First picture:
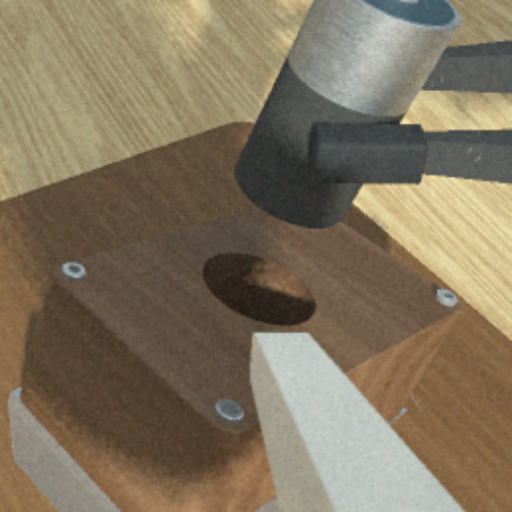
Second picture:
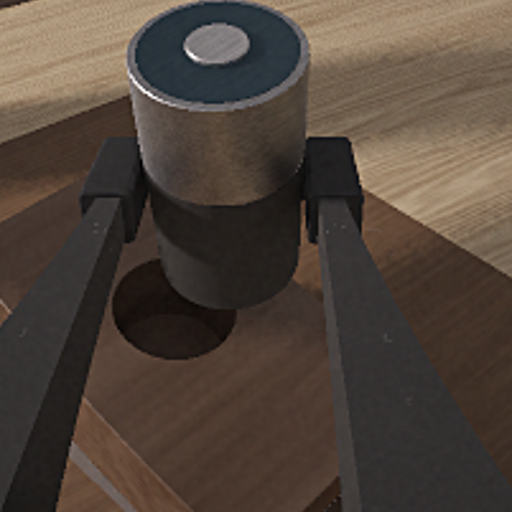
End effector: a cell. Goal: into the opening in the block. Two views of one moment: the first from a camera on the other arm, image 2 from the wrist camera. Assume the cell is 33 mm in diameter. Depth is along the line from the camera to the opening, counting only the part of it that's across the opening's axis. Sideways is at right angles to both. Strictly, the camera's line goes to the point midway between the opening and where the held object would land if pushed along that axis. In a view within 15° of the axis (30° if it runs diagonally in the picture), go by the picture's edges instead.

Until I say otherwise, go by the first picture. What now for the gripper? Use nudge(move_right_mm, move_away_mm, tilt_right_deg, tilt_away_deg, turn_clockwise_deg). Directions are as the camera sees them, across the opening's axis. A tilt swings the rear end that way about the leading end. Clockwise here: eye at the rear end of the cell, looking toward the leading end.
nudge(2.8, -12.0, -5, 7, 0)
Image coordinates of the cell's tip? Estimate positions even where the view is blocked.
(289, 189)
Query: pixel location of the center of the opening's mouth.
(259, 287)
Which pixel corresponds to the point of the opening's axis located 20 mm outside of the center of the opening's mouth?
(284, 229)
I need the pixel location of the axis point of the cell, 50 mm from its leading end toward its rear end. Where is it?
(373, 32)
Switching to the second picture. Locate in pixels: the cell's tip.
(230, 252)
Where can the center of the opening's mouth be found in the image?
(174, 306)
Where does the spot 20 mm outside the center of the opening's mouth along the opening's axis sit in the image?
(177, 260)
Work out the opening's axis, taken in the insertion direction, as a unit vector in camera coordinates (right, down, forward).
[-0.14, 0.74, 0.66]
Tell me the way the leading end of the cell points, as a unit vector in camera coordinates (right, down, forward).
[0.00, 0.72, 0.69]
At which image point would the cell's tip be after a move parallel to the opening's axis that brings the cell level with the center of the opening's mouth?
(220, 312)
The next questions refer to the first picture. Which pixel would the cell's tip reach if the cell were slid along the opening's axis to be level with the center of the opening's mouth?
(258, 264)
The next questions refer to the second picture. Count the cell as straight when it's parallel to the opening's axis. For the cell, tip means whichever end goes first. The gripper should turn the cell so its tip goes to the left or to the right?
So the tip goes to the left.
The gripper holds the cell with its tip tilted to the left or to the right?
The tip is tilted to the right.
